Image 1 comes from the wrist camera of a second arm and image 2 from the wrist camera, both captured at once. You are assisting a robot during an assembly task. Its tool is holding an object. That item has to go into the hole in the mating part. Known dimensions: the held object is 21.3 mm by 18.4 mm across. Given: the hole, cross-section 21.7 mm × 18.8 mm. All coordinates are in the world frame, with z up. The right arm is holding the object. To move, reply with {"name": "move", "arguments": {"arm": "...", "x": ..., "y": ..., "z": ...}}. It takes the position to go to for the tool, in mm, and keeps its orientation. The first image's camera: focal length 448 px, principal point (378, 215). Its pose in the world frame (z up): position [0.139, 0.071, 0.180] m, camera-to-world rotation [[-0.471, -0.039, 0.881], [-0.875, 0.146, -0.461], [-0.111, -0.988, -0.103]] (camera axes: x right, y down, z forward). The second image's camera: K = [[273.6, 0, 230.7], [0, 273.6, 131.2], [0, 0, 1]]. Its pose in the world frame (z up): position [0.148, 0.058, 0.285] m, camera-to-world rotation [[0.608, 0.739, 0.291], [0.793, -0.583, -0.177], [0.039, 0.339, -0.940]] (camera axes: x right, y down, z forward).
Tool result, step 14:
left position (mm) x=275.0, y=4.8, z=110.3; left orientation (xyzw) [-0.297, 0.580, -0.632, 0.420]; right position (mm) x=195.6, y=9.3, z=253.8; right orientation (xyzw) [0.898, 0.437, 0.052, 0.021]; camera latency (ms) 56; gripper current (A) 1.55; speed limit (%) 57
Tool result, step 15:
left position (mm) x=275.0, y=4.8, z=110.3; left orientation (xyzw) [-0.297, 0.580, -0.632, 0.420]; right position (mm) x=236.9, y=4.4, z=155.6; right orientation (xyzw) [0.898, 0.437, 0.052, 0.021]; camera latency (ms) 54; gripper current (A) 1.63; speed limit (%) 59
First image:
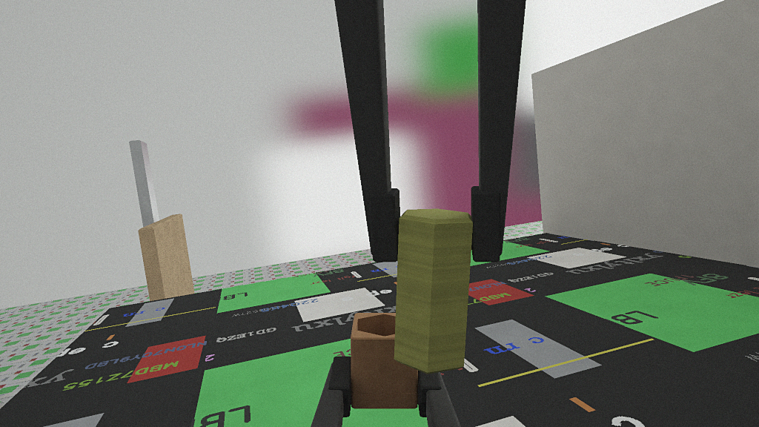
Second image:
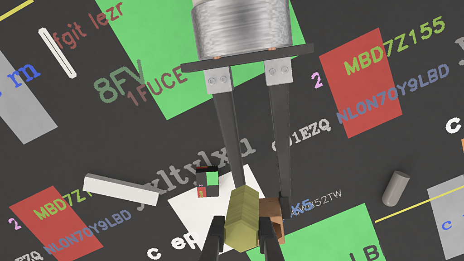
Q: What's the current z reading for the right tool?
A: 155.6

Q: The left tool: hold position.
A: {"name": "move", "arguments": {"arm": "left", "x": 275.0, "y": 4.8, "z": 110.3}}

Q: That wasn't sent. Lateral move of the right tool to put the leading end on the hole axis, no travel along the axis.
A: {"name": "move", "arguments": {"arm": "right", "x": 270.4, "y": 0.0, "z": 157.3}}
